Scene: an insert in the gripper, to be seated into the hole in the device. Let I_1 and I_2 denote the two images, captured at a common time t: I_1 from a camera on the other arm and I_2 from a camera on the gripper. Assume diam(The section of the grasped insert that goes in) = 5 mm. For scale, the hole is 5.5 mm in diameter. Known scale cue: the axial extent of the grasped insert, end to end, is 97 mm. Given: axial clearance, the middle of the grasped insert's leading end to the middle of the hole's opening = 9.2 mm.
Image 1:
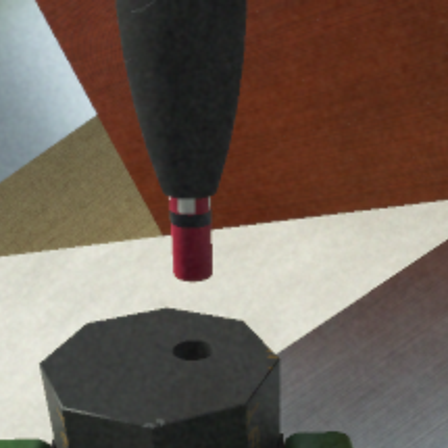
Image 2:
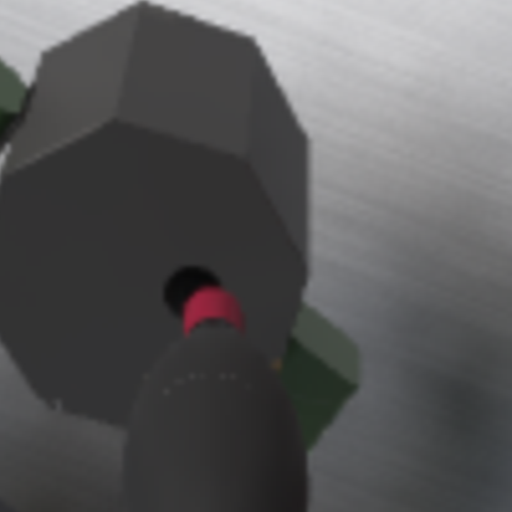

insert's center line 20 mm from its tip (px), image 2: [214, 408]
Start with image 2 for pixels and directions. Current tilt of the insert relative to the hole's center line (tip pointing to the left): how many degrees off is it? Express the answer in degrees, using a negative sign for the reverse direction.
2
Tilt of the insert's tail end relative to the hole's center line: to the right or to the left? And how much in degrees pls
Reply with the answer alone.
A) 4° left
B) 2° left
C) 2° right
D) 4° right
C
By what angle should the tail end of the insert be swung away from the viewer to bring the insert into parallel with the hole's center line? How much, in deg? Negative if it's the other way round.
1
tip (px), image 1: [193, 274]
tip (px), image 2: [213, 315]
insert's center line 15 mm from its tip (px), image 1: [188, 150]
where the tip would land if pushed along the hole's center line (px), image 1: [197, 340]
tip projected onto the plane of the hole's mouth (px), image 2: [217, 276]
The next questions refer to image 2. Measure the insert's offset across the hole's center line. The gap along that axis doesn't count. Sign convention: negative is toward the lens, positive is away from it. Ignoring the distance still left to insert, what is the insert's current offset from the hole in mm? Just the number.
-2.1
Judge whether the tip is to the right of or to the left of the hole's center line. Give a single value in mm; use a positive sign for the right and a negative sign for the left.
1.9
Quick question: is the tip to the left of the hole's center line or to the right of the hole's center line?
right
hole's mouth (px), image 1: [193, 350]
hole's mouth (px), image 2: [194, 294]
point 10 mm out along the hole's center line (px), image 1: [188, 278]
